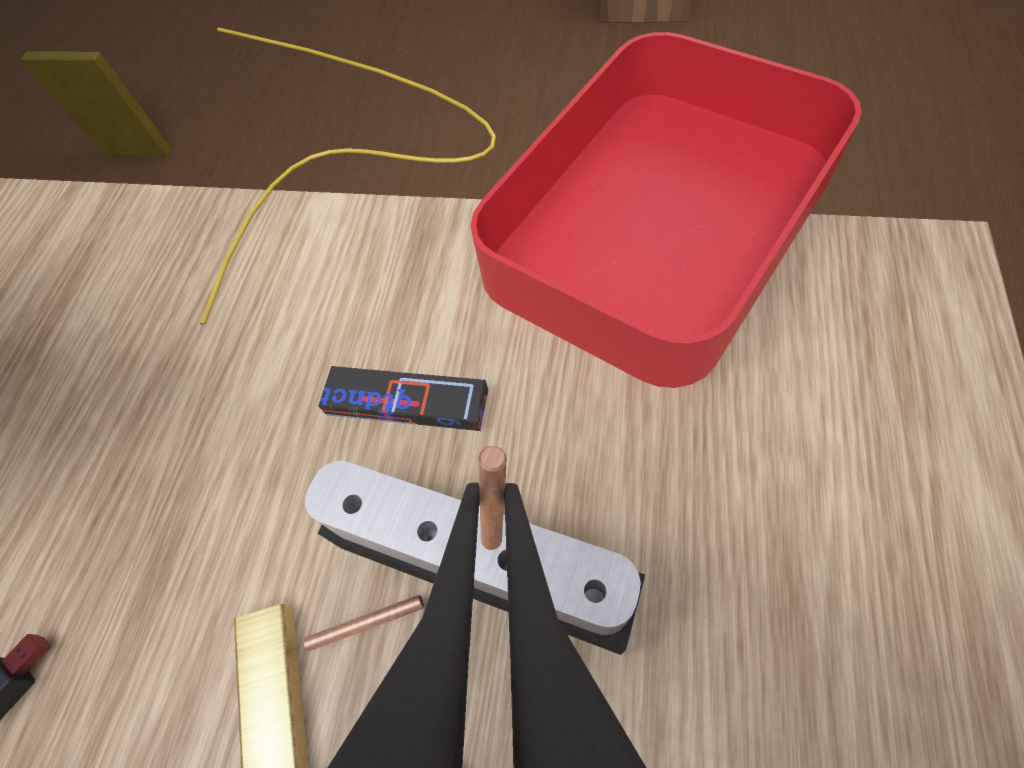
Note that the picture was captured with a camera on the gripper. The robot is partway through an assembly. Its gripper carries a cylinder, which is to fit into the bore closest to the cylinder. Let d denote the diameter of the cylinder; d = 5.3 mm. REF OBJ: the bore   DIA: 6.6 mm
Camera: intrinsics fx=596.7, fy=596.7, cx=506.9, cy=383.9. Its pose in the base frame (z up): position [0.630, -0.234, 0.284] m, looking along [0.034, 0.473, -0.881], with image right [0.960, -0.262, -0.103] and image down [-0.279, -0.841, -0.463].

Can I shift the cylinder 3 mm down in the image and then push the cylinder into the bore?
No. That move goes the wrong way. Swing the cylinder's tail end 7.5° left and 5.9° down in the image, pivoting on its leading end. Shift the cylinder 3 mm up in the image. Then push it straight in.
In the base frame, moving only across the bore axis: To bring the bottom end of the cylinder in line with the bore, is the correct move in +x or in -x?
+x
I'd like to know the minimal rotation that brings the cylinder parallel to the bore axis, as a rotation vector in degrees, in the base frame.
[4, -9, 0]
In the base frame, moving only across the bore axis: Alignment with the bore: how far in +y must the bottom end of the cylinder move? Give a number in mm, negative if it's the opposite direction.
3
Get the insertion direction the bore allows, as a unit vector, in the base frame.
[0.00, 0.00, -1.00]
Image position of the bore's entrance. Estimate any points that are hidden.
(508, 560)
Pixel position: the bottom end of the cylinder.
(491, 540)
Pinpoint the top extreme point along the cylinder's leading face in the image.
(491, 531)
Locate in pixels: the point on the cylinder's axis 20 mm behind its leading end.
(491, 509)
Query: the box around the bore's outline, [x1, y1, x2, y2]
[497, 549, 518, 571]
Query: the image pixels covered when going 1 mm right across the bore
3.2
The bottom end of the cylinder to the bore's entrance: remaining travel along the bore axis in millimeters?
Hard to tell when looking along the axis: probably 29 to 49 mm. A look from the side would help.
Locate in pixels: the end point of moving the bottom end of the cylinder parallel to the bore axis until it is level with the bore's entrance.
(507, 569)
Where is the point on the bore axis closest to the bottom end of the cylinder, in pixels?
(492, 529)
